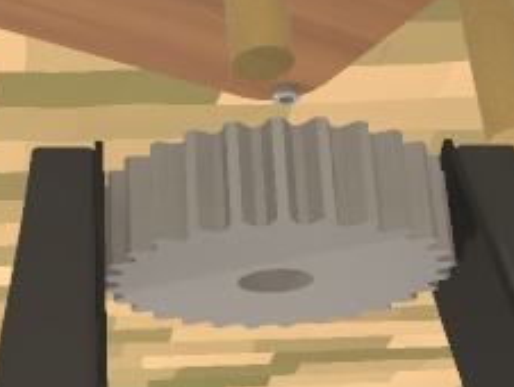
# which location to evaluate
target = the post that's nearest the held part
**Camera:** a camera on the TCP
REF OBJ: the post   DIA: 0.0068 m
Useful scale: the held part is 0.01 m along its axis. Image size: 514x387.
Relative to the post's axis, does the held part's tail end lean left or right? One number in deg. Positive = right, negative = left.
-2
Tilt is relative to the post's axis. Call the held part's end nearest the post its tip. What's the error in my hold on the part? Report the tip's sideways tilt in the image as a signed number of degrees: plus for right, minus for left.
2°
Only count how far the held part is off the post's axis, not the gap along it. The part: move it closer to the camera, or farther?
Closer
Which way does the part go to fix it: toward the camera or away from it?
Toward the camera, 5.1 mm.
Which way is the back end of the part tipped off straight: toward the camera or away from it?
The back end is tipped away from the camera.
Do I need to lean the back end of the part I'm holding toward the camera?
Yes.
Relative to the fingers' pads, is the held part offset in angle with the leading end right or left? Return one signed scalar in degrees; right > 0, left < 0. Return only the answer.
0
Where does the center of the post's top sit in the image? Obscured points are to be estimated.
(262, 63)
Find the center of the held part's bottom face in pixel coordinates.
(269, 192)
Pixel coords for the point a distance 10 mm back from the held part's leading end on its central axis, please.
(275, 281)
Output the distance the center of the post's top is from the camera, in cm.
12.0 cm
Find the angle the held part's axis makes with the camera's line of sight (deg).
67°
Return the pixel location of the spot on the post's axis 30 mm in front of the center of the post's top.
(293, 326)
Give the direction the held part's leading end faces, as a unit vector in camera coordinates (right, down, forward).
[-0.01, -0.93, 0.36]
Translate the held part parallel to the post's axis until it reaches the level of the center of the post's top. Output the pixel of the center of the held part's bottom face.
(258, 89)
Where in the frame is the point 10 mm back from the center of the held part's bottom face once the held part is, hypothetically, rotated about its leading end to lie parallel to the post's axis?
(279, 278)
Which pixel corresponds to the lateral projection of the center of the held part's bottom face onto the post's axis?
(275, 169)
